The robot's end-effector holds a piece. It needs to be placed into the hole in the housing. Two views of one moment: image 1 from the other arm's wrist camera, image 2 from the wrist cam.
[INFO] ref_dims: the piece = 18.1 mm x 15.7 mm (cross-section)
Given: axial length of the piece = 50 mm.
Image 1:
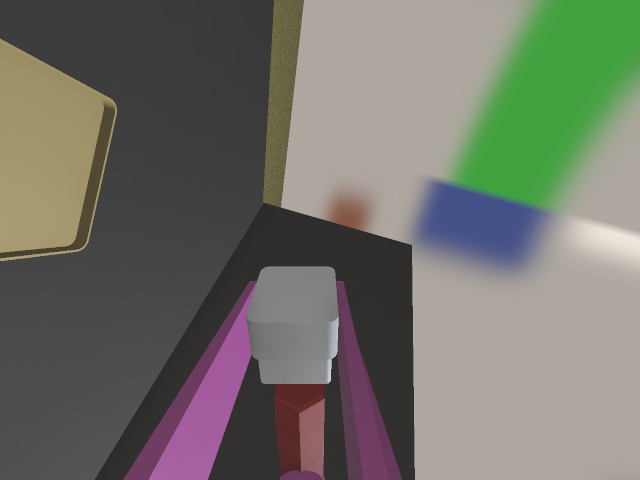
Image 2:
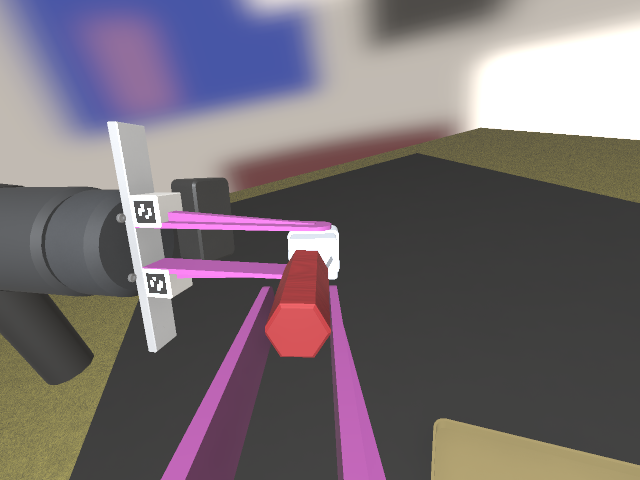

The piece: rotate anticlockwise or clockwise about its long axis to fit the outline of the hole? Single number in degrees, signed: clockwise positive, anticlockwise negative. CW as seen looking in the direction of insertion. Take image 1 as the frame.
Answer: -2
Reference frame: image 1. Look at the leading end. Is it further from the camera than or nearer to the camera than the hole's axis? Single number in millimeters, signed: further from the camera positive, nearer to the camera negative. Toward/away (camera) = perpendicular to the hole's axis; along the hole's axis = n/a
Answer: -2.5
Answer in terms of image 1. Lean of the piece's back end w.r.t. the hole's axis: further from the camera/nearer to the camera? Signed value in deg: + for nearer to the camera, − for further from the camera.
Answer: 0
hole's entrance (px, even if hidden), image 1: (298,353)
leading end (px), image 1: (299,384)
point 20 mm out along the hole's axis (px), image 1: (300,395)
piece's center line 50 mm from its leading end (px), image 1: (302,469)
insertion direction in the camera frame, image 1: [0.00, -0.89, -0.45]
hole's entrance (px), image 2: (313,259)
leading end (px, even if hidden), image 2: (306,267)
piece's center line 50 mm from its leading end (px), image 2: (297,332)
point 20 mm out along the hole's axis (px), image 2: (311,275)
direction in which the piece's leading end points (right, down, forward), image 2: [0.00, -0.25, 0.97]
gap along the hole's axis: 11.1 mm
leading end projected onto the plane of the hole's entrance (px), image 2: (307,259)
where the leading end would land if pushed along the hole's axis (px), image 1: (298,359)
